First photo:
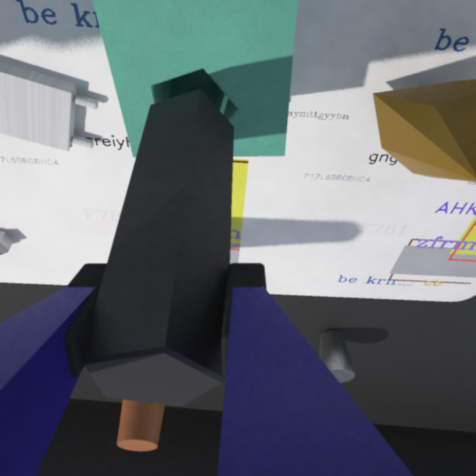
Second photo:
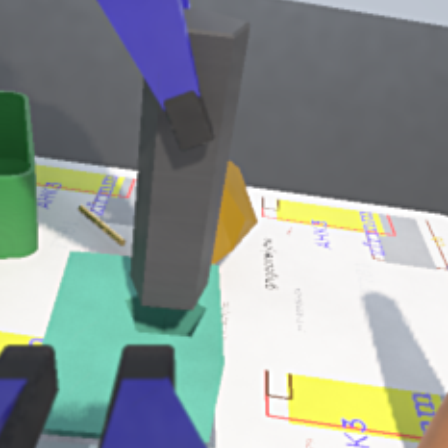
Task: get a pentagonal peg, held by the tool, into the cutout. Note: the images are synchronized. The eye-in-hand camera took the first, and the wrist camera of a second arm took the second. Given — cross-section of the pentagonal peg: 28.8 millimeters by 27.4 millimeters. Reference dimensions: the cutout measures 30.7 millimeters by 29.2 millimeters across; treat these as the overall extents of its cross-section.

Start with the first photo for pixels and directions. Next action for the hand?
It's lined up and straight, so guide it straight in.
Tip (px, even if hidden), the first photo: (190, 126)
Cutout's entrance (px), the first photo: (192, 110)
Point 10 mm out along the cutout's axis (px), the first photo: (190, 126)
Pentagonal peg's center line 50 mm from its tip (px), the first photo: (174, 233)
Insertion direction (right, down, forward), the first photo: [0.01, -0.75, 0.66]
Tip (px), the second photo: (168, 288)
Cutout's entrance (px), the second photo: (165, 311)
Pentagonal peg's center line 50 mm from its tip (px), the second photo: (183, 159)
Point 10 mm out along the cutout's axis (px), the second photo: (168, 289)
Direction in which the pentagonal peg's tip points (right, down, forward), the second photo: [-0.11, 0.79, 0.60]
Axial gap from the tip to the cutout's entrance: 10.1 mm
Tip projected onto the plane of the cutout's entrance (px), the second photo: (165, 311)
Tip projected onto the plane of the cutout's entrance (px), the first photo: (192, 110)
